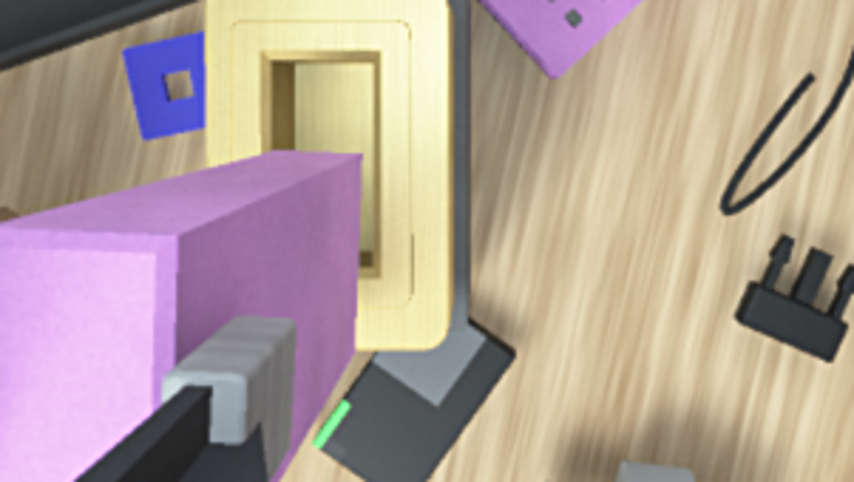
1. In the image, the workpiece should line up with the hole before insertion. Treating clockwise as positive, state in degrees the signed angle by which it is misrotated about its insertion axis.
+2°
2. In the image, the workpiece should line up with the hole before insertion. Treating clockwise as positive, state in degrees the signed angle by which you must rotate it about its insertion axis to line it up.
-2°
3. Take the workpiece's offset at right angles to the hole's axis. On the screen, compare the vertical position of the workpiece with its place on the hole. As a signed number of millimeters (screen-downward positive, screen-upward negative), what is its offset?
+17.1 mm
